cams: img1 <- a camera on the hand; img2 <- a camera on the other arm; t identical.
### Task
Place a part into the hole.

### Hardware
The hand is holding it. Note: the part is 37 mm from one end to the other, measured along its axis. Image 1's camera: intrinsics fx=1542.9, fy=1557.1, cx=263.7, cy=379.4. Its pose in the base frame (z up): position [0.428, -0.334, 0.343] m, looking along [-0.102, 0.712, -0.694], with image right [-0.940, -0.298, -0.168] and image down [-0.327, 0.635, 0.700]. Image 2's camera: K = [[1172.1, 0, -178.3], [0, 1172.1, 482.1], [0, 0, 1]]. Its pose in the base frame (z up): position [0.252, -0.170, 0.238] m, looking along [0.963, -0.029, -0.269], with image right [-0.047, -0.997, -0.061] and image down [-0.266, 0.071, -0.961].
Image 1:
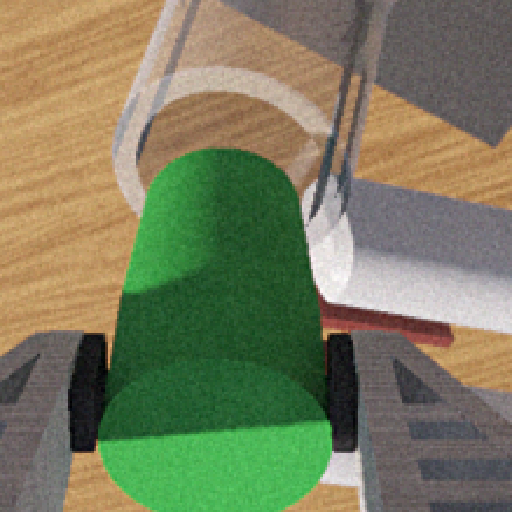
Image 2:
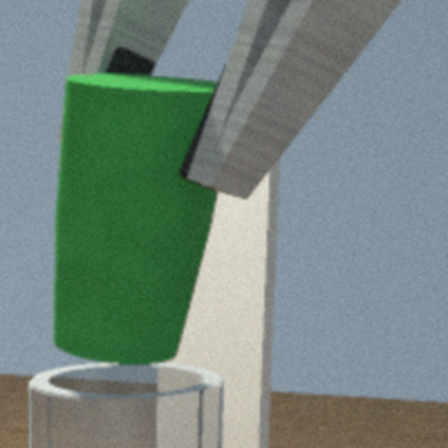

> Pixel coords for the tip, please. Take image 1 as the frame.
[222, 212]

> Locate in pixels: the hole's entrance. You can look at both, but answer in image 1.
[230, 173]

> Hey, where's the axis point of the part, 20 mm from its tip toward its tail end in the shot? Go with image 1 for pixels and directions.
[219, 330]

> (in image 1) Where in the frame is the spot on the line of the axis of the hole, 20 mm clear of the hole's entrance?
[195, 288]

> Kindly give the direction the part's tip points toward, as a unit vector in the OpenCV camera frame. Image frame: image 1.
[0.00, -0.68, 0.73]

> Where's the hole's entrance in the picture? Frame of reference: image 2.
[124, 378]

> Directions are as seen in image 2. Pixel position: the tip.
[114, 346]

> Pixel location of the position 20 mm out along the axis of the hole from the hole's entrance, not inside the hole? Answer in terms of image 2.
[125, 241]

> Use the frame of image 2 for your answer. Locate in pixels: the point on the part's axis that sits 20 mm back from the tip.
[134, 208]

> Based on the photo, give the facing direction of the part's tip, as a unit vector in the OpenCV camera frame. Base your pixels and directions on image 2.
[-0.03, 0.91, 0.41]

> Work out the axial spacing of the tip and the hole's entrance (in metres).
0.0051 m

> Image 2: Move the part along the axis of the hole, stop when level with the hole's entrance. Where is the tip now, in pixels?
[114, 380]

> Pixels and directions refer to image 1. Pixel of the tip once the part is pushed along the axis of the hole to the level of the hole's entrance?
[231, 185]

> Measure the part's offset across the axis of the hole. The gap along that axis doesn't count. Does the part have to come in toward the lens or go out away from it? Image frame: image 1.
in

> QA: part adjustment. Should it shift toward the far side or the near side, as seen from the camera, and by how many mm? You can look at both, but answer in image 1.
Near side, 1.7 mm

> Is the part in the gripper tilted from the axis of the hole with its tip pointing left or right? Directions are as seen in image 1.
Left

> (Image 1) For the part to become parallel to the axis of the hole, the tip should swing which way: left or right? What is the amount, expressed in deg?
Right, 9°

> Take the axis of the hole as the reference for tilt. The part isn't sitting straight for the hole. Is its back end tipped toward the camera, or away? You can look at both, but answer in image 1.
Toward

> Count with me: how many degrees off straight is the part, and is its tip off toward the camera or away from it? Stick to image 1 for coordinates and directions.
4 degrees, away from the camera.
